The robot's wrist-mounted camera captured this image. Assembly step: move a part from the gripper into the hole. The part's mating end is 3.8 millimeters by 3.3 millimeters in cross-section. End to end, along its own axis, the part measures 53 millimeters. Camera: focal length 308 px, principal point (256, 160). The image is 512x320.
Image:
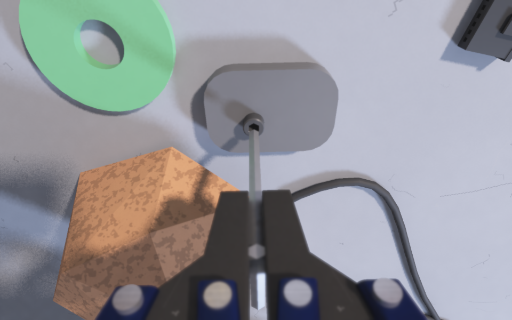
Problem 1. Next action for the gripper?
It's lined up and straight, so slide it straight in.
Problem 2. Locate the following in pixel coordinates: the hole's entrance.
(253, 128)
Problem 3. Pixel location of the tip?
(253, 133)
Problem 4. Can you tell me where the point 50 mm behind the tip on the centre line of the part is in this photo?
(256, 251)
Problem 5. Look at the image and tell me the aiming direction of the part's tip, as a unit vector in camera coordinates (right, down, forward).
[-0.02, -0.58, 0.81]
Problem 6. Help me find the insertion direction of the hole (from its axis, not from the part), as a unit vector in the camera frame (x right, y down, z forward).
[-0.02, -0.58, 0.81]
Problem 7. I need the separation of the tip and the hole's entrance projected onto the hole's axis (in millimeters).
4 mm
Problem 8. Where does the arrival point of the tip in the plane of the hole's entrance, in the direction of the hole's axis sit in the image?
(253, 128)
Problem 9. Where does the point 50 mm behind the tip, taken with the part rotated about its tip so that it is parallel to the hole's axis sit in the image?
(256, 251)
